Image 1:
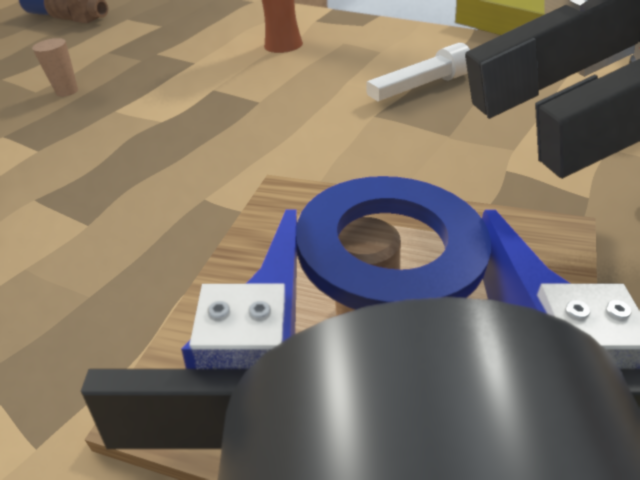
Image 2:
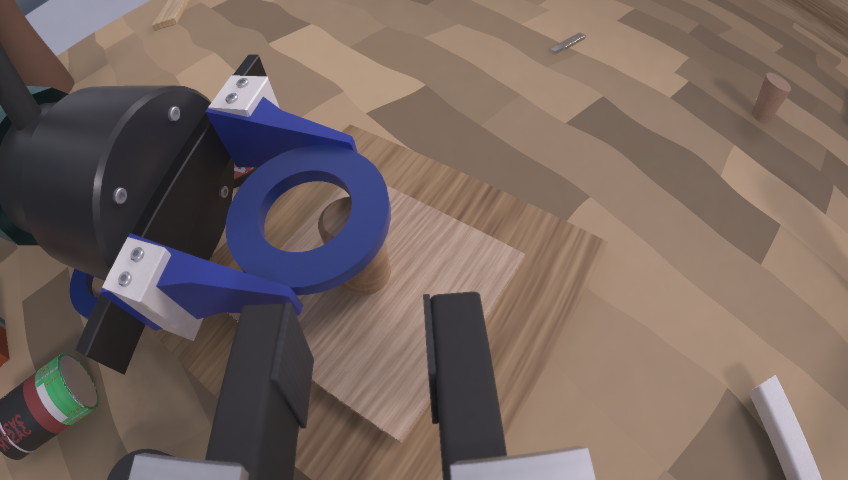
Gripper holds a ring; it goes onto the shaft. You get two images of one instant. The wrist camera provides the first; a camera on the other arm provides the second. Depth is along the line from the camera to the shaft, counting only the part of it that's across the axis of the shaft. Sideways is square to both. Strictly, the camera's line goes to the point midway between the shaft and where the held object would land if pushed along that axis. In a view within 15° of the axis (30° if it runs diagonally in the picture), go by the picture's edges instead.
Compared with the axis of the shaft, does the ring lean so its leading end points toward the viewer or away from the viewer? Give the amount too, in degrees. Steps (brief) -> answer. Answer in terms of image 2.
Leading end at [308, 219]
10 mm back along its center line: [299, 200]
If it were straight, that would be at [300, 197]
The difference has a component of 1.8 px toward the viewer
At about 2.54 px/mm, that's 1.8 / 2.54 = 0.7 mm
Its back end leans asin(0.7 / 10) = 4° that way, so its leading end points away from the viewer
=> 4 degrees away

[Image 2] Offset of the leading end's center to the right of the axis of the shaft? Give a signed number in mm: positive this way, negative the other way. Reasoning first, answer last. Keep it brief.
Leading end at [308, 219], shaft at [348, 216]
Gap along the axis ≈ 3.8 mm
Pushed straight on, it lands at [311, 226]
Its miss has a component of 38.4 px to the left
Scale that way ≈ 3.23 px/mm
Offset = 38.4 / 3.23 = 11.9 mm
=> -11.9

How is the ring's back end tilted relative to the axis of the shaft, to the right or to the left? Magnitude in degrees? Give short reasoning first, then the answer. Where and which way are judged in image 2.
Leading end at [308, 219]
10 mm back along its center line: [299, 200]
If it were straight, that would be at [300, 197]
The difference has a component of 1.8 px to the left
At about 3.49 px/mm, that's 1.8 / 3.49 = 0.5 mm
Its back end leans asin(0.5 / 10) = 3° that way, so its leading end points to the right
=> 3 degrees left
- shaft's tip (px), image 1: [364, 234]
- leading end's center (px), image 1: [390, 246]
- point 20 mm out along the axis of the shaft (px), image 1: [362, 177]
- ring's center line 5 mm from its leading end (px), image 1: [392, 232]
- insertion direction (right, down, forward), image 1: [0.09, 0.76, 0.64]
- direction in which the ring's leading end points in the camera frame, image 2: [0.07, 0.51, 0.86]
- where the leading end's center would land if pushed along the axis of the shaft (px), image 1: [390, 257]

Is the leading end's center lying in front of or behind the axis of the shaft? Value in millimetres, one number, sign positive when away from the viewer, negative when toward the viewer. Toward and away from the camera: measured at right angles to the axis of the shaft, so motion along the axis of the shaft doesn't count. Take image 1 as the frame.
-9.7

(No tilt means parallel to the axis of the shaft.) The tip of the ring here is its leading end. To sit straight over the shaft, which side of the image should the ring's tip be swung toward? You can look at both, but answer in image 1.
Right

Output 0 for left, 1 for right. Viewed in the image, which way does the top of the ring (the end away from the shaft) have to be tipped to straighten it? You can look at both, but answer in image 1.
0
